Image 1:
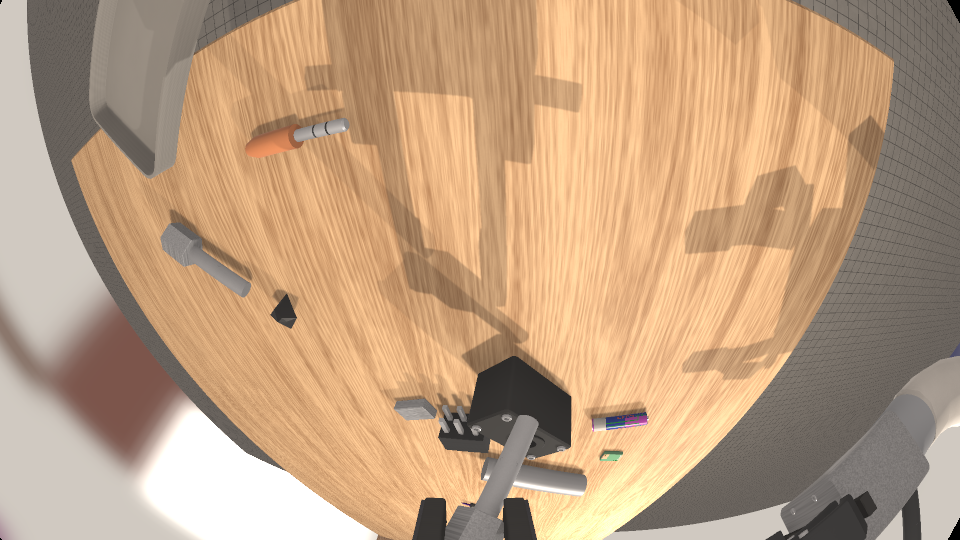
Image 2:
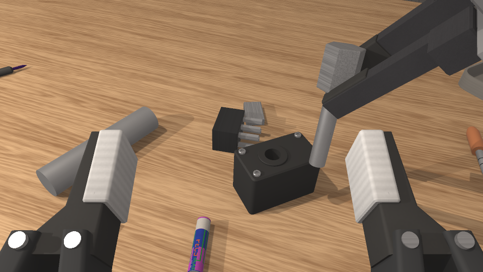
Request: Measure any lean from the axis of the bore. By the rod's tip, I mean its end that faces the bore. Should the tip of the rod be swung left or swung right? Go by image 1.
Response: It should be swung left.
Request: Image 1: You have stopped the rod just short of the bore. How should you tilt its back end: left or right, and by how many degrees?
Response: Right, 15°
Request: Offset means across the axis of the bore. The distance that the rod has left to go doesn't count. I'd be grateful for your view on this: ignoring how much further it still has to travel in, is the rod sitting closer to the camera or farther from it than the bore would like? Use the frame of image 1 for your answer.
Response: closer
